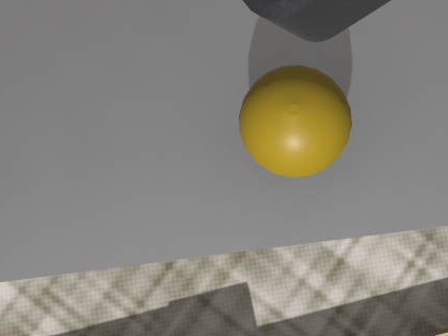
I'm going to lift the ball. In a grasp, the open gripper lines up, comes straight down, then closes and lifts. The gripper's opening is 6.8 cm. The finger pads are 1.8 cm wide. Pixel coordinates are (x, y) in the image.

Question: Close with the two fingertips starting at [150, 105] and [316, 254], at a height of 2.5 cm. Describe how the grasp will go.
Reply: The fingers miss it, and close on air.
